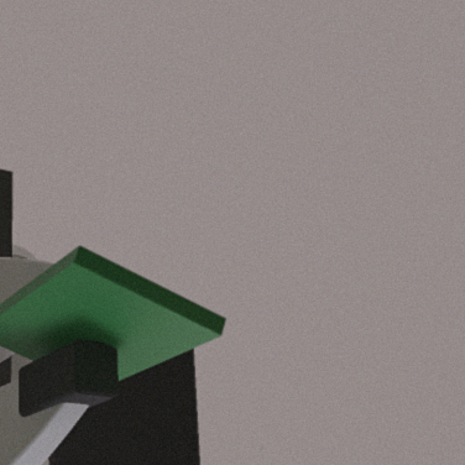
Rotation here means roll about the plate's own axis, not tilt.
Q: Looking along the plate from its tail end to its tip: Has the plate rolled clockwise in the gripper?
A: no
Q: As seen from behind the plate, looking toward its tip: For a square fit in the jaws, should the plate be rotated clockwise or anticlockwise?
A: clockwise
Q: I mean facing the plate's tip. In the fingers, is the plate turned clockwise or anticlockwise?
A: clockwise
